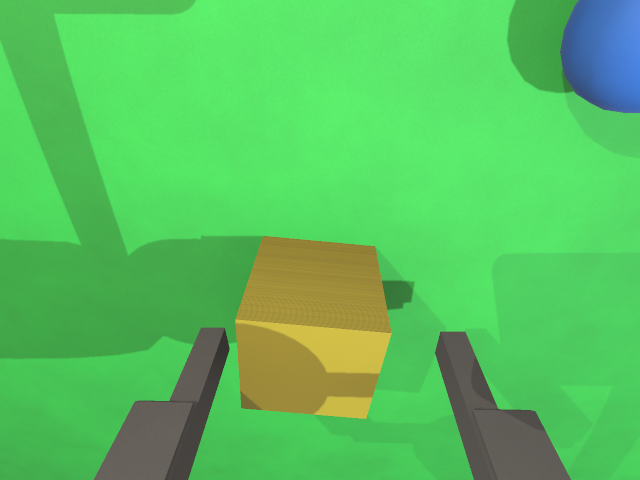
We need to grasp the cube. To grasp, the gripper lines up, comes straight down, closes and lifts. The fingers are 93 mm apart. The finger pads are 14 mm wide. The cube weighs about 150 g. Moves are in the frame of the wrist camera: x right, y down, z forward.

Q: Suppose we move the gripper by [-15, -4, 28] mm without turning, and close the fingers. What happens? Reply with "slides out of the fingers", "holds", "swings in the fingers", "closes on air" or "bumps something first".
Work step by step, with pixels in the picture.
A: Open fingertips: [213, 315] and [389, 318]
Their height above the table: 9 mm
Way in: clear.
The fingers overlap it by 45 mm from their tips.
Width at the pads: 56 mm
Once gripped, the pads press on it about 5° from head-on.
Weight: about 150 g
Center of mass: [312, 322], 14 mm horizontally from the middle of where it's gripped
The pads can hold that.
Answer: holds

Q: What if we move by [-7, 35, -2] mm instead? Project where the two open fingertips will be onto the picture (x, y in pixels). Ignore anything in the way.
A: [209, 418] and [421, 424]

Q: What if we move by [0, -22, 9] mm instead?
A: [232, 286] and [430, 288]
